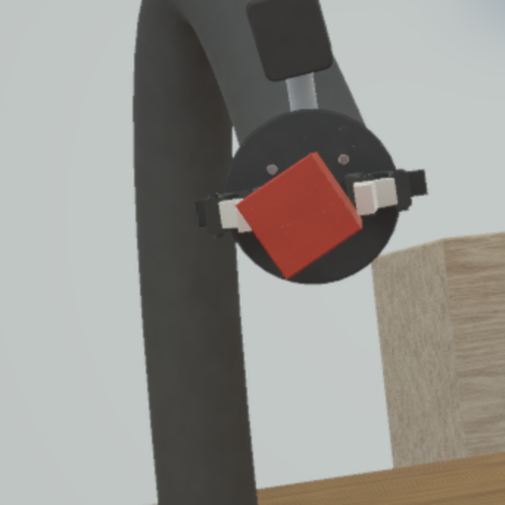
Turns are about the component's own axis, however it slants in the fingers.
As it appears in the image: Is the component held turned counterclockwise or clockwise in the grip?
Counterclockwise
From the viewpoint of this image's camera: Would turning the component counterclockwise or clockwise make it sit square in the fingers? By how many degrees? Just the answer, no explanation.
26° clockwise
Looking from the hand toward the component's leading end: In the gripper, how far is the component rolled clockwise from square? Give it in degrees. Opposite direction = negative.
26
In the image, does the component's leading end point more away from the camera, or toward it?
Toward
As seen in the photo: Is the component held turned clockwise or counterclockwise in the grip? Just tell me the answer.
Counterclockwise
